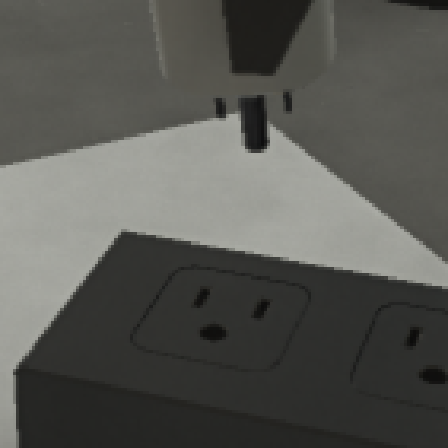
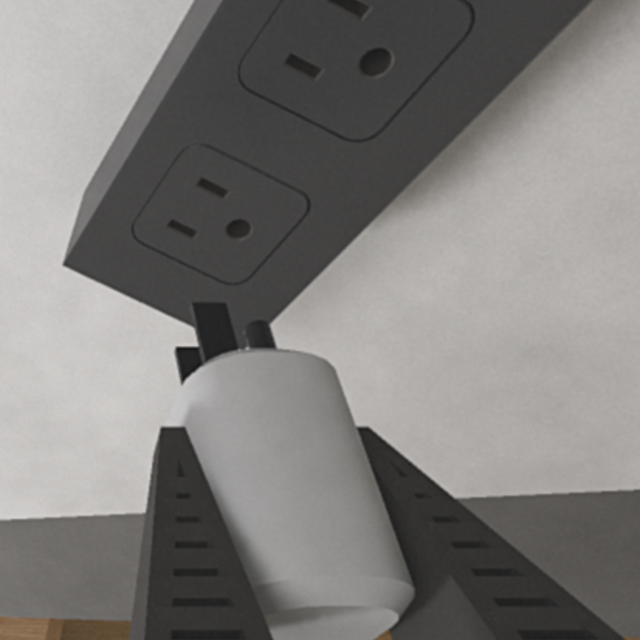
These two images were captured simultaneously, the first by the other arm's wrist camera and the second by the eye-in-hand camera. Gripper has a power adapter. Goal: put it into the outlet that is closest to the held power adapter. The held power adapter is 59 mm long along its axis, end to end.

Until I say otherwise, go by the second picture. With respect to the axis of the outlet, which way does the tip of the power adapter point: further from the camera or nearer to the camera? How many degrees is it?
9° nearer
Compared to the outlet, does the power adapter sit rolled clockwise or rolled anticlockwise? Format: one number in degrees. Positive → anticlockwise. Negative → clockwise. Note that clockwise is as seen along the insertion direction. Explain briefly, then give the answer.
Across its tip, its midline runs from x=182, y=326 to x=268, y=326
Matched to the outlet, that would run from x=188, y=317 to x=261, y=335
So it's rolled about 19° anticlockwise
Final answer: 19
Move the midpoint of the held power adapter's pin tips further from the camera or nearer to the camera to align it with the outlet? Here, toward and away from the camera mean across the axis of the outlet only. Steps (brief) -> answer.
The second picture: tip at x=225, y=326, outlet at x=216, y=219
The first picture: tip at x=255, y=124, outlet at x=223, y=316
Let g be the gap along the axis, d the offset away from the second picture's camera, and s the offset to the right in the second picture
s ≈ 3.4 mm
In the second picture it looks 19.8 mm out along the axis: 0.55 g + 0.83 d - 0.01 s = 19.8
In the first picture it looks 35.2 mm out along the axis: 0.83 g - 0.12 d - 0.54 s = 35.2
Solving: g = 43.9 mm, d = -5.2 mm
Final answer: further
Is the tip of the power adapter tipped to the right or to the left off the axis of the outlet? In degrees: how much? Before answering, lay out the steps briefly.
Tip at x=225, y=326
50 mm back along its center line: x=291, y=578
If it were straight, that would be at x=211, y=550
The difference has a component of 86.0 px to the right
At about 7.19 px/mm, that's 86.0 / 7.19 = 12.0 mm
Its tail end leans asin(12.0 / 50) = 14° that way, so its tip points to the left
Final answer: 14° left
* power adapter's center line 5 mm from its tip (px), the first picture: x=253, y=104
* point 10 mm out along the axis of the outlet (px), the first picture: x=223, y=272
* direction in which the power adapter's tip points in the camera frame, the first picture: [0.10, 0.78, 0.62]
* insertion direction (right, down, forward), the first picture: [0.00, 0.92, 0.39]
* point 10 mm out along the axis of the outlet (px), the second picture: x=214, y=244
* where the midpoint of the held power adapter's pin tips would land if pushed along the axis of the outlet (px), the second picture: x=233, y=199
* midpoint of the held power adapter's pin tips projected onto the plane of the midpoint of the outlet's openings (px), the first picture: x=252, y=322
